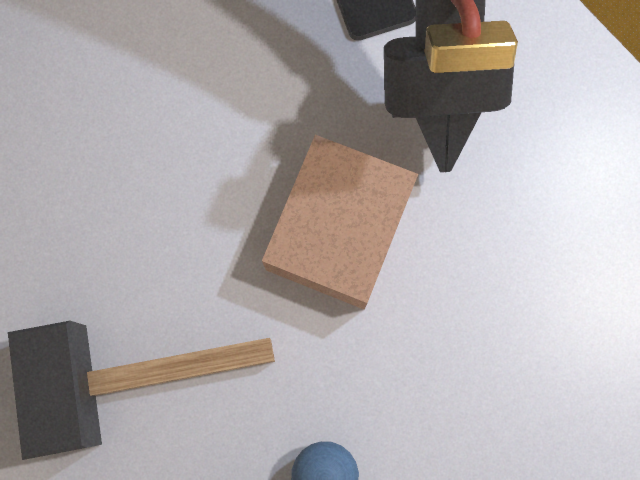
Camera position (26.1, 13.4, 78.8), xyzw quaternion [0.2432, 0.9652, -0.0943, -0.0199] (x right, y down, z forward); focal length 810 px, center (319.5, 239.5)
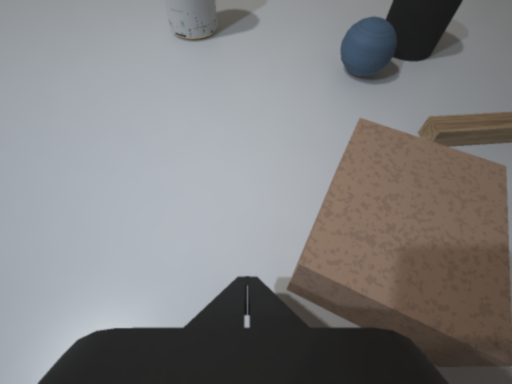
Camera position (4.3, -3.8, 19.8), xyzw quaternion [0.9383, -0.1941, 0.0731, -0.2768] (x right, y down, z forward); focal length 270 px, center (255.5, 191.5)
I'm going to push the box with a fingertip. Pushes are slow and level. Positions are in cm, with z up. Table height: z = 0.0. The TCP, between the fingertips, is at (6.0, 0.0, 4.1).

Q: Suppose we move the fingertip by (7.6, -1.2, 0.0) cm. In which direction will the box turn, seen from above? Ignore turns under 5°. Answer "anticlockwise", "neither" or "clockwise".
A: anticlockwise

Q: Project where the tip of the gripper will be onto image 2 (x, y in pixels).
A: (368, 249)

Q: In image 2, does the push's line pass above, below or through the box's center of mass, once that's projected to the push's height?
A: Below it

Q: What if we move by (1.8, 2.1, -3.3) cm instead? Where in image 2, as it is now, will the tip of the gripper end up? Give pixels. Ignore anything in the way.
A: (259, 256)
